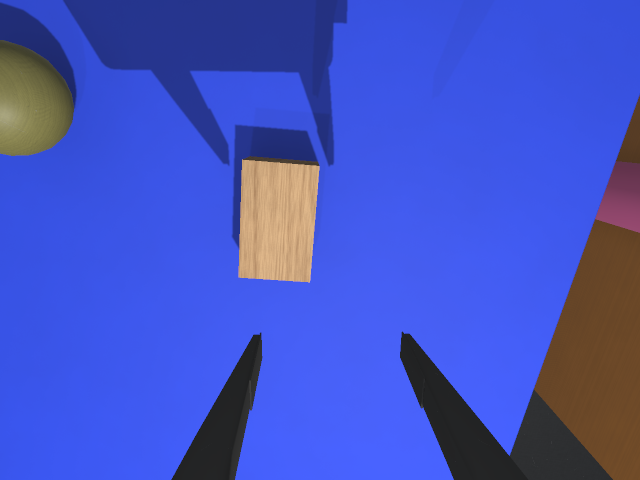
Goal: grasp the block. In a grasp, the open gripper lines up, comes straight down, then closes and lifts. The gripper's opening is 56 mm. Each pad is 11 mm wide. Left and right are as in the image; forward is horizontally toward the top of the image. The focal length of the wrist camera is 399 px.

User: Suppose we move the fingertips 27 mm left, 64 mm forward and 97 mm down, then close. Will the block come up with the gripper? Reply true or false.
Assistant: true
